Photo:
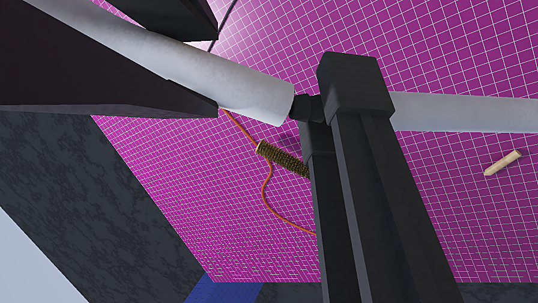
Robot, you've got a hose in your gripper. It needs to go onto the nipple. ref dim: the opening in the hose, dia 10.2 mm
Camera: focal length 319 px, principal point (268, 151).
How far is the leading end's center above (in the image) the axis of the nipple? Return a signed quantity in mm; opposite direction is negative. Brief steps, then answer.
Leading end at (285, 105), nipple at (291, 107)
Gap along the axis ≈ 2.4 mm
Pushed straight on, it lands at (292, 106)
Its miss has a component of 1.5 px up in the image
Scale that way ≈ 3.05 px/mm
Offset = 1.5 / 3.05 = 0.5 mm
Answer: 0.5
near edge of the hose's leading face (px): (291, 105)
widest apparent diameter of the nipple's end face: 23 px
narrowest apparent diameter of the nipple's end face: 7 px
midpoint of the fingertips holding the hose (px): (192, 72)
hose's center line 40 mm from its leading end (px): (162, 62)
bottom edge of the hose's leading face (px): (278, 127)
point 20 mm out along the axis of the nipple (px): (231, 105)
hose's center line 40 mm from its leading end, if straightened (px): (156, 100)
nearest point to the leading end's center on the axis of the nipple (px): (284, 107)
